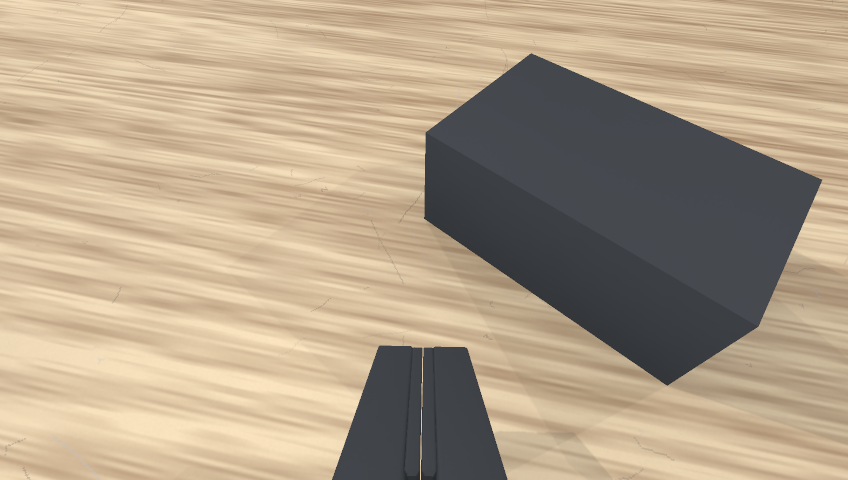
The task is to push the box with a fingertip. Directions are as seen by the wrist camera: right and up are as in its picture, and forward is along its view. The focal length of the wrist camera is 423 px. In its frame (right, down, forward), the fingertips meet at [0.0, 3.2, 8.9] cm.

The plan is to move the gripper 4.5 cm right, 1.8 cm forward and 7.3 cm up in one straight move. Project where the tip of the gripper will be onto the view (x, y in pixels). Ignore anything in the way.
[602, 78]

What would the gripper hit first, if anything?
The box

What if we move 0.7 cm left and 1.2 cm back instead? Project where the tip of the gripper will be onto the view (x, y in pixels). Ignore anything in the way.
[382, 418]

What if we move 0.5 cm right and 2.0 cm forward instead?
[440, 365]

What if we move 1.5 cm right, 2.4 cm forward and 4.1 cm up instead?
[477, 208]

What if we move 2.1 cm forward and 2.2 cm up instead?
[422, 281]
